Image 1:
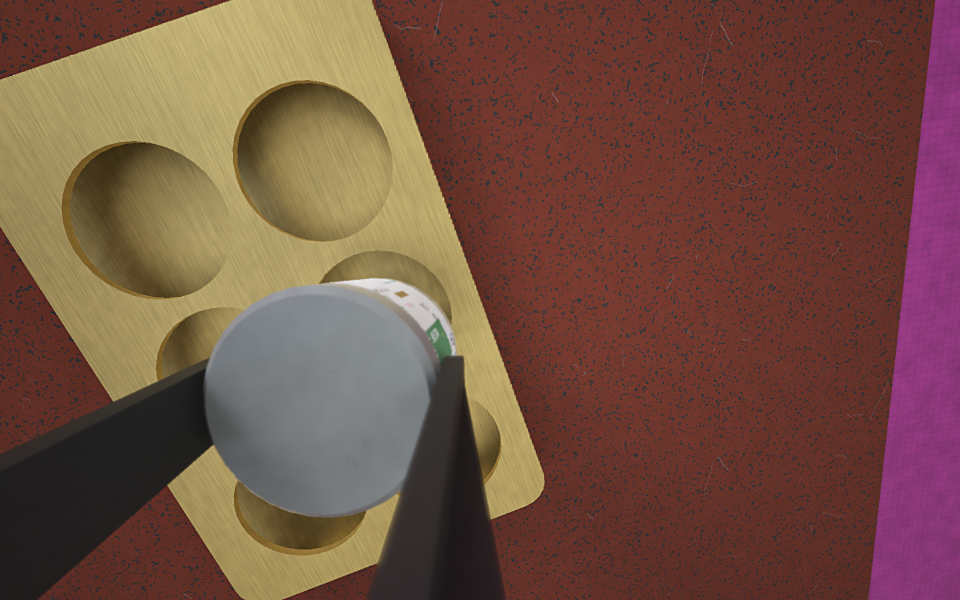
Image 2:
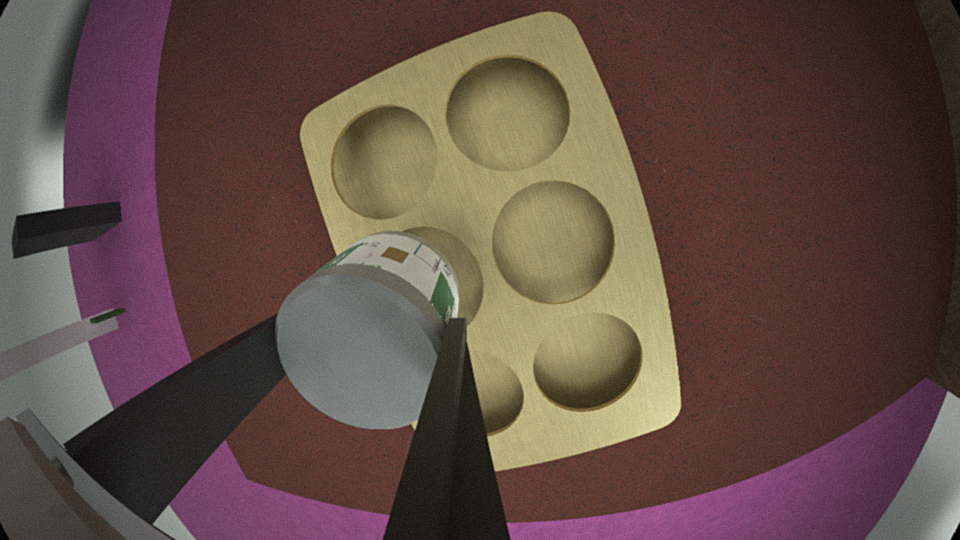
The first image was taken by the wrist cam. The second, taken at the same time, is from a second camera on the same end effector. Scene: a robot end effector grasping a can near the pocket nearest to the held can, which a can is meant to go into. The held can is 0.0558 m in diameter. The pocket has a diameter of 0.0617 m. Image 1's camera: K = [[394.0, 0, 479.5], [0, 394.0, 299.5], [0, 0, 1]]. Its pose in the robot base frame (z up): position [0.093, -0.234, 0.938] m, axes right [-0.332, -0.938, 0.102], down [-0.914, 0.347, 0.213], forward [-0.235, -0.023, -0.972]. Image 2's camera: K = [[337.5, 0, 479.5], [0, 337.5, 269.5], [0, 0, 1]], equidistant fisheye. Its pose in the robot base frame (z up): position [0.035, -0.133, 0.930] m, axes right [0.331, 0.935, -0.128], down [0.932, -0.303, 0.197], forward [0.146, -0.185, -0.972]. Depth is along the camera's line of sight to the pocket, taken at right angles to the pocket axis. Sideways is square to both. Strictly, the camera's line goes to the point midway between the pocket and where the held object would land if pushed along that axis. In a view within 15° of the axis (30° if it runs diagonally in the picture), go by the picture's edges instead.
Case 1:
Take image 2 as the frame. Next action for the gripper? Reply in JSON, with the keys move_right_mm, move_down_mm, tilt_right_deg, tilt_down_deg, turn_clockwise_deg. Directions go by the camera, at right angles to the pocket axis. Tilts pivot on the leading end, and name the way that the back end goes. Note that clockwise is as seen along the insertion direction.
{"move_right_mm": 4.1, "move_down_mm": 4.5, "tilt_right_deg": -7, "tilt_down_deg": -8, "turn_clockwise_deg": 0}
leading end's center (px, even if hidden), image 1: (382, 353)
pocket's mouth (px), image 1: (382, 320)
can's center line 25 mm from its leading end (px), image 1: (361, 370)
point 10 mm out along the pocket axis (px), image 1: (378, 326)
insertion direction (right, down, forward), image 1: [-0.10, -0.21, 0.97]
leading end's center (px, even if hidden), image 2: (396, 292)
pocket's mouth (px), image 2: (424, 285)
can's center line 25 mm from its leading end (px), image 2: (380, 317)
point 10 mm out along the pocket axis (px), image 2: (419, 290)
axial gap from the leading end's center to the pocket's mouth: 29.9 mm
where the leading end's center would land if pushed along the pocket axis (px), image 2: (416, 277)
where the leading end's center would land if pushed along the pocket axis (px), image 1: (392, 330)
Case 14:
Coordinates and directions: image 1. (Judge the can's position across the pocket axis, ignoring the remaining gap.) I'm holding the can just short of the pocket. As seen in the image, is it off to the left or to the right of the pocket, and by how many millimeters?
To the right, 5.7 mm
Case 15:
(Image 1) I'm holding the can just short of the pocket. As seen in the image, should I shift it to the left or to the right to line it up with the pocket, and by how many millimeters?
To the left, 5.7 mm
